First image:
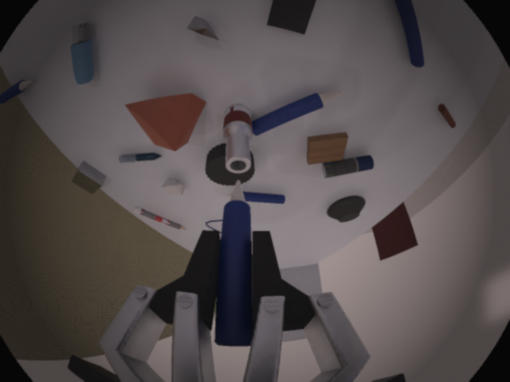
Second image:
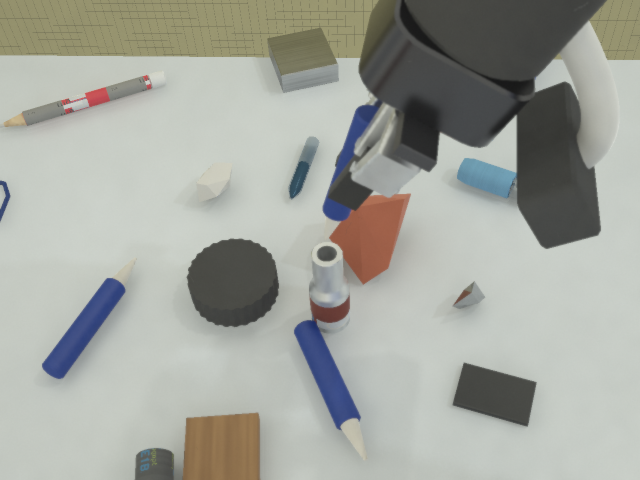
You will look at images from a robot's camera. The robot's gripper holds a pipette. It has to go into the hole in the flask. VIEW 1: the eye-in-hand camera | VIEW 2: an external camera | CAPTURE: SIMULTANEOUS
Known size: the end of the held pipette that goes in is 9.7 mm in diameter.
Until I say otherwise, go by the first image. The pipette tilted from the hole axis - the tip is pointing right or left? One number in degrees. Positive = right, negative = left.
+3
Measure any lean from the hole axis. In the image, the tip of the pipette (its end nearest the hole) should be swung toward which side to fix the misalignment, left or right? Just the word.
left
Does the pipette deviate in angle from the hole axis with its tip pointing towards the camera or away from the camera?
away
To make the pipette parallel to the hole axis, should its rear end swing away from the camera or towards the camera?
away
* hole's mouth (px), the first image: (238, 165)
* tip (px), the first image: (238, 181)
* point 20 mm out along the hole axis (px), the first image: (238, 193)
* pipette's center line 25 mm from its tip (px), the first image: (236, 214)
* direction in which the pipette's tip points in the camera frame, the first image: [-0.02, -0.69, 0.72]
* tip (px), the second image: (325, 238)
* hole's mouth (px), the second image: (326, 253)
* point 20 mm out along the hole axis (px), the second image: (325, 228)
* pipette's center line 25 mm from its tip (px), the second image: (337, 205)
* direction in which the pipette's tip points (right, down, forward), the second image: [-0.22, 0.61, 0.76]
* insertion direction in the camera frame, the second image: [0.05, 0.64, 0.77]
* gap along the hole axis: 11.9 mm
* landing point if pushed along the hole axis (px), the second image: (326, 253)
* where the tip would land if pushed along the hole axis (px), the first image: (238, 165)
